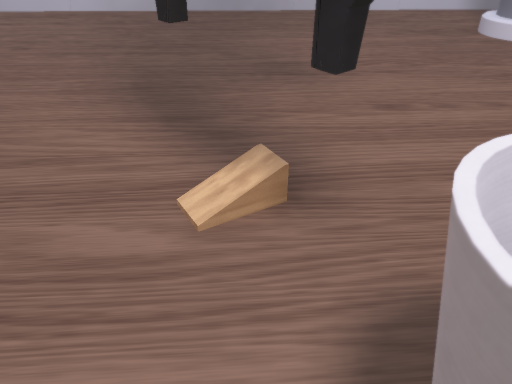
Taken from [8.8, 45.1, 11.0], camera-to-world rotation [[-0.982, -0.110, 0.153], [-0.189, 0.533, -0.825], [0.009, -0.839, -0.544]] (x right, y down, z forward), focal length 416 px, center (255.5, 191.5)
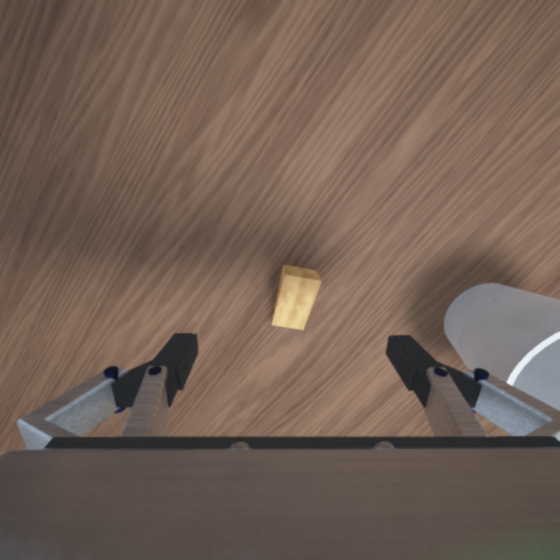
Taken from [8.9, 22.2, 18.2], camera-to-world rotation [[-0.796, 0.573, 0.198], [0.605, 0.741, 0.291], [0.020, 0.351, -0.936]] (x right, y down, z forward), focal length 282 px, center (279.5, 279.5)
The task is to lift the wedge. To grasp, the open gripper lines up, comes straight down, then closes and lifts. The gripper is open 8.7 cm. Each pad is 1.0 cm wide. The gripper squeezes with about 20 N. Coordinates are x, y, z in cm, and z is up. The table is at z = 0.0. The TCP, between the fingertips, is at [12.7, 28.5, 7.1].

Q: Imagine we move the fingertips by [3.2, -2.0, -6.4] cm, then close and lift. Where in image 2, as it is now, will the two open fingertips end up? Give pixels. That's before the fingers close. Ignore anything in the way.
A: [165, 294] and [295, 295]

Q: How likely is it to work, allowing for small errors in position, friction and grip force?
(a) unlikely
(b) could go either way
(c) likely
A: a

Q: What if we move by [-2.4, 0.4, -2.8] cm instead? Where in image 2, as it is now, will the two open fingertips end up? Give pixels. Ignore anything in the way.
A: [249, 295] and [409, 297]

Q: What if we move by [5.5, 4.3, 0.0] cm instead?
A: [178, 450] and [338, 449]
